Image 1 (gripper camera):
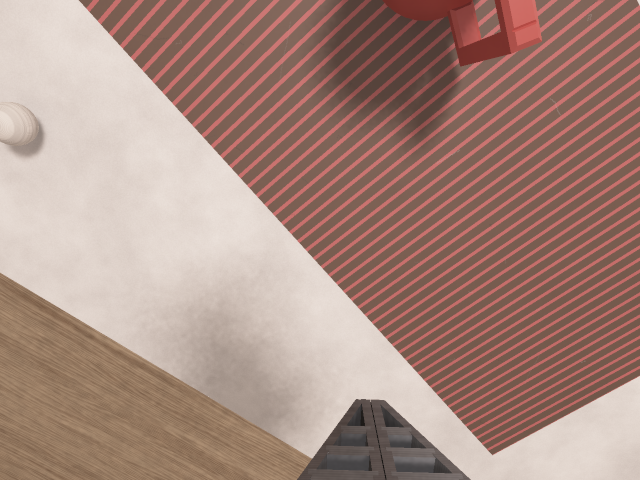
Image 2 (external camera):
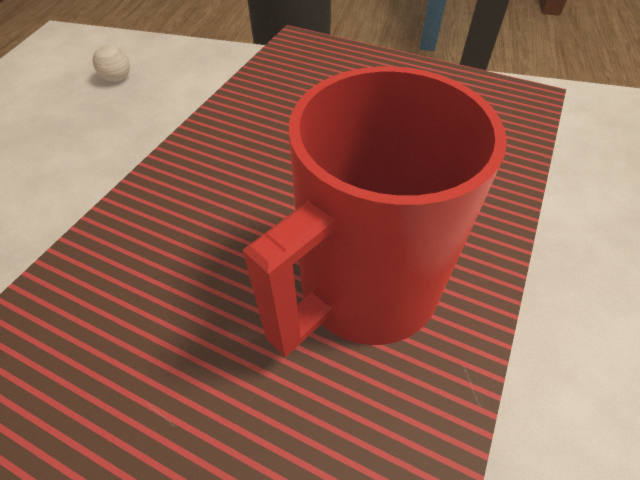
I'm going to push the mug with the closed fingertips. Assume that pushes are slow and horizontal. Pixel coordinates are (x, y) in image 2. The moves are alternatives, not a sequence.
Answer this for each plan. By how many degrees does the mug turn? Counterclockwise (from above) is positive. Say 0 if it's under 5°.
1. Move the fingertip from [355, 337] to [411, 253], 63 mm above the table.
30
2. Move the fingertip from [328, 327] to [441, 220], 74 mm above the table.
41
